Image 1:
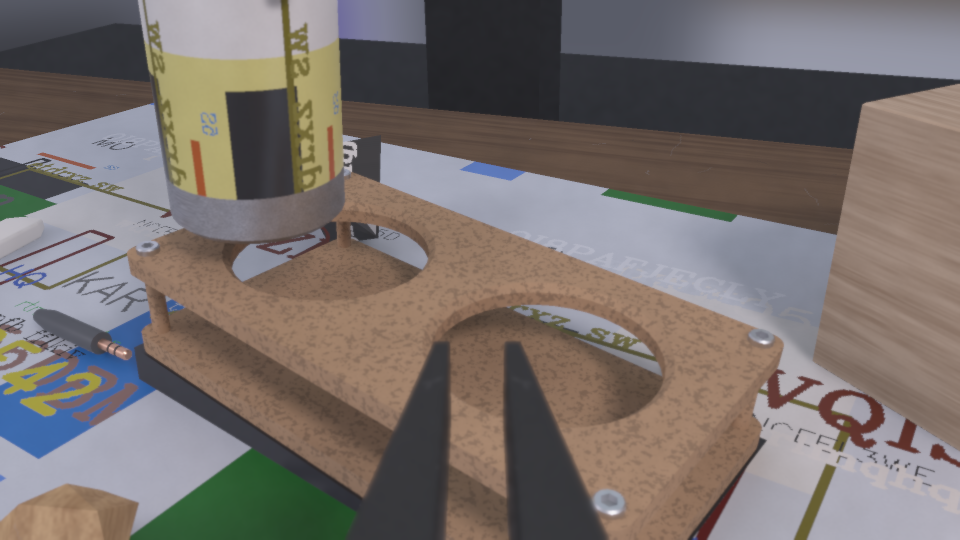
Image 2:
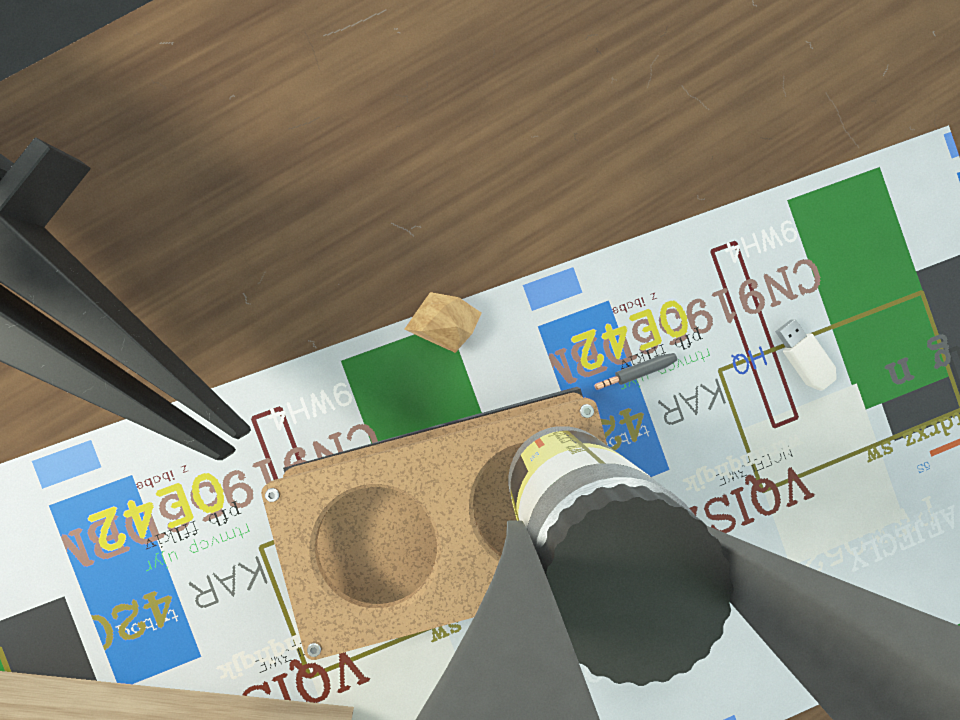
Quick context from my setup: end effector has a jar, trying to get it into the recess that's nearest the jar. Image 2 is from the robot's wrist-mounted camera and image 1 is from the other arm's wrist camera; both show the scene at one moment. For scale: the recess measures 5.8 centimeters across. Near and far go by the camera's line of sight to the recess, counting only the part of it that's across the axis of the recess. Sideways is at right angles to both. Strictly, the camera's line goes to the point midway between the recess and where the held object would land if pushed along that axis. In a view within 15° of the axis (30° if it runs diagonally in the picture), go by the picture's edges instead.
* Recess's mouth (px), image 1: (330, 245)
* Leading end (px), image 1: (260, 208)
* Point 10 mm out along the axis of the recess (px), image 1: (329, 215)
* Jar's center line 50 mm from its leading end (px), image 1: (243, 32)
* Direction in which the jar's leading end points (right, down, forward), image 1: [-0.04, 0.87, 0.49]
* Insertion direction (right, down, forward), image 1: [-0.04, 0.87, 0.49]
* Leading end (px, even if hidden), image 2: (561, 479)
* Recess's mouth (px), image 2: (534, 506)
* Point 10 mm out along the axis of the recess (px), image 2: (536, 513)
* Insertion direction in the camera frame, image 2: [-0.01, -0.01, 1.00]
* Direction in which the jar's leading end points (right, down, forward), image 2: [-0.01, -0.01, 1.00]
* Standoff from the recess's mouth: 12 mm
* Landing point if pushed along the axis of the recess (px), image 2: (557, 472)
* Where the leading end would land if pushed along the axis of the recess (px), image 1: (263, 244)
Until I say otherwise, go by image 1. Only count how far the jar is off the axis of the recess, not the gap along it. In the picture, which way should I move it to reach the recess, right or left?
right
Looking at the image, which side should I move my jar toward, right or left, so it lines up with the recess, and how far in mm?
Right, 19 mm
